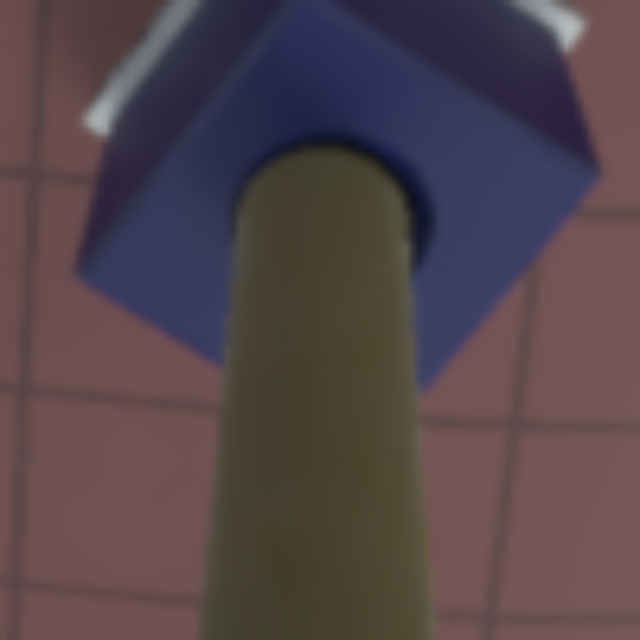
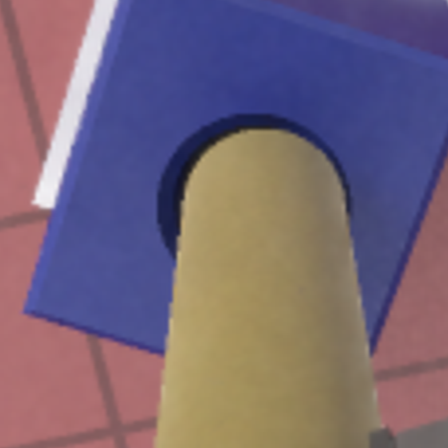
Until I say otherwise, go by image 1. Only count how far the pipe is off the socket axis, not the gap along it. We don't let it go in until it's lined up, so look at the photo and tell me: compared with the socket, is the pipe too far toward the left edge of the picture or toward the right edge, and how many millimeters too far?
Toward the left edge, 0.9 mm
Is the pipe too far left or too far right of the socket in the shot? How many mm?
Left, 0.9 mm
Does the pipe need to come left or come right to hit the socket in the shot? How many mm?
Right, 0.9 mm
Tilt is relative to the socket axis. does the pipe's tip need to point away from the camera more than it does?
yes
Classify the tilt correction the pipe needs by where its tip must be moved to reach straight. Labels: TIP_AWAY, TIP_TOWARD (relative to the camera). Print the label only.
TIP_AWAY
